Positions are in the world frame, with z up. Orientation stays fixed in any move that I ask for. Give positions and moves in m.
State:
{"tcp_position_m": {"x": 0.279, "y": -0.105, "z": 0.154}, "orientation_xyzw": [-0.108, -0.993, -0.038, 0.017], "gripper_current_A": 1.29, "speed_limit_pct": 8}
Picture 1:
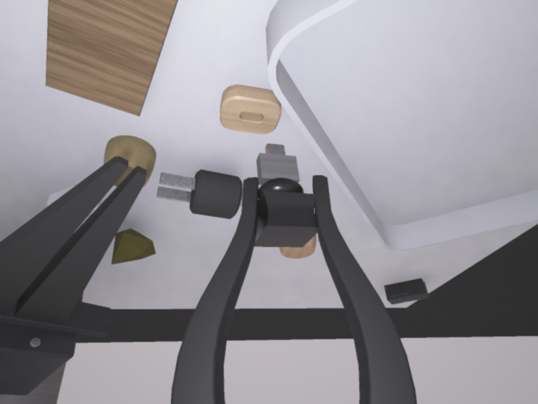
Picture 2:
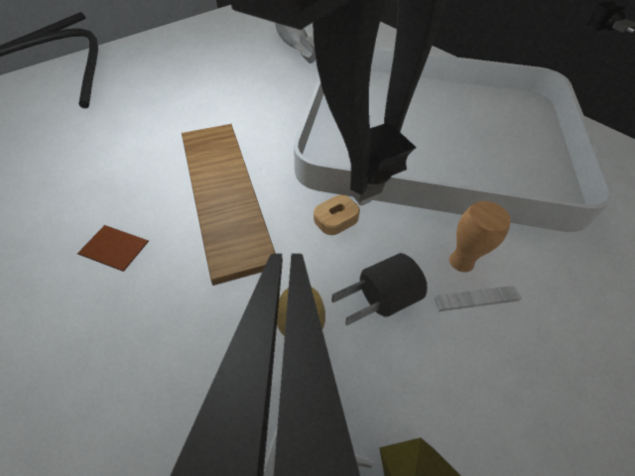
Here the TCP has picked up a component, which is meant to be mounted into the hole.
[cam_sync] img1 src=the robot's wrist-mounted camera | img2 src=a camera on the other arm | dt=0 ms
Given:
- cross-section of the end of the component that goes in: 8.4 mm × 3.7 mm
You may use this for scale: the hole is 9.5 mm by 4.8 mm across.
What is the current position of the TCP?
{"x": 0.279, "y": -0.105, "z": 0.154}

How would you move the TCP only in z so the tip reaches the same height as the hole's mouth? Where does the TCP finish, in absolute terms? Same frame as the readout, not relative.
{"x": 0.279, "y": -0.105, "z": 0.147}
